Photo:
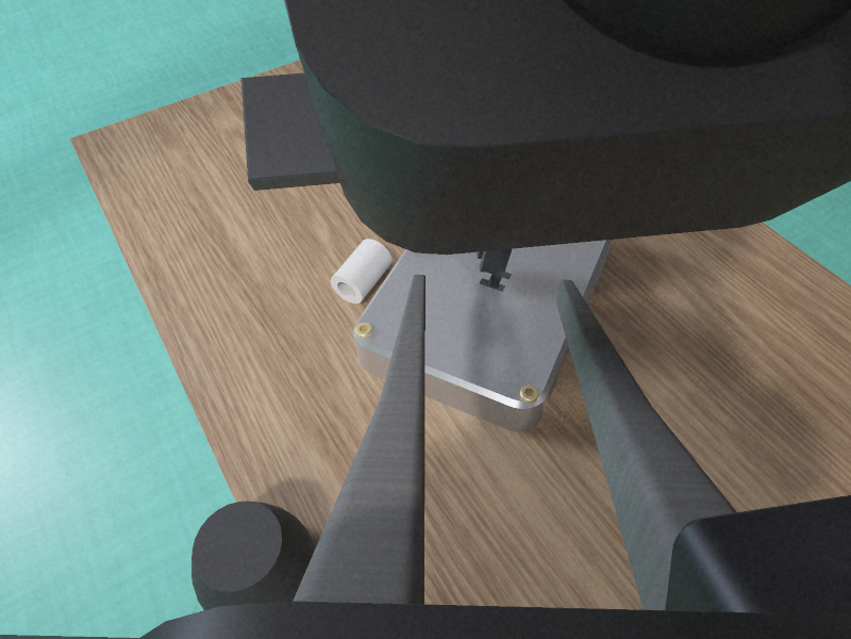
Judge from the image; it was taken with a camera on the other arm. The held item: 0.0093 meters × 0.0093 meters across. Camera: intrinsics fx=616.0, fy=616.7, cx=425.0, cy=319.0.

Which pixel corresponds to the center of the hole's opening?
[495, 278]
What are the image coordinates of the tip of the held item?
[490, 262]
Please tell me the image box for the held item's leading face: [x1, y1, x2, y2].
[477, 253, 503, 272]
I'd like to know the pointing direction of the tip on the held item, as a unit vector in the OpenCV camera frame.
[-0.11, 0.60, 0.79]
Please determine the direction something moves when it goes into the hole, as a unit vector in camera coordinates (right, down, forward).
[0.02, 0.60, 0.80]
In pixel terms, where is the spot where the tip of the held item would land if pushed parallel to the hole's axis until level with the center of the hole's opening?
[489, 276]
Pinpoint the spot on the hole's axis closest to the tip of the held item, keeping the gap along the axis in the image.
[496, 264]
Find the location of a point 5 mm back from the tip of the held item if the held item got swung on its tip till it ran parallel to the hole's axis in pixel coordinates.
[491, 253]
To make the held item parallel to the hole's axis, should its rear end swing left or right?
Left
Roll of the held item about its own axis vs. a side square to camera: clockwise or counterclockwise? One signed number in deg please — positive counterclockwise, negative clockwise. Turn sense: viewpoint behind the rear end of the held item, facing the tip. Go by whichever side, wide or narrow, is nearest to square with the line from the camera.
21.5
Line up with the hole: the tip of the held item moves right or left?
Right
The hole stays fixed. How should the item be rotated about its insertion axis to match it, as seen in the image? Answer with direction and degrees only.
clockwise 31.4 degrees
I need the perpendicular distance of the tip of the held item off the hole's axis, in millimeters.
3 mm
